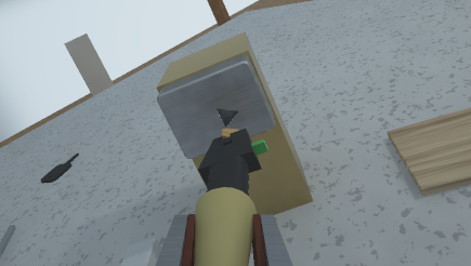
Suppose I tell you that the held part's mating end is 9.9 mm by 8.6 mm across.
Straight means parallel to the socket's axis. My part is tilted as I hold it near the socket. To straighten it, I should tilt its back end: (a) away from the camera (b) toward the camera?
b
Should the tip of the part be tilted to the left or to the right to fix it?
The tip should be tilted to the left.
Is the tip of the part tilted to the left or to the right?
The tip is tilted to the right.
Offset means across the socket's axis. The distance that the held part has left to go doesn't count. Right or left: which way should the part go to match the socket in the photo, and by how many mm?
Left, 2.9 mm
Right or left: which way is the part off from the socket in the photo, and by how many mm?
Right, 2.9 mm
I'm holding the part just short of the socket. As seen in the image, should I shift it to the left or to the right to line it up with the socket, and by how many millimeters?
To the left, 2.9 mm
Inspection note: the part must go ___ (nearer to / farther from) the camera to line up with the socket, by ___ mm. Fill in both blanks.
Nearer to, 4.0 mm
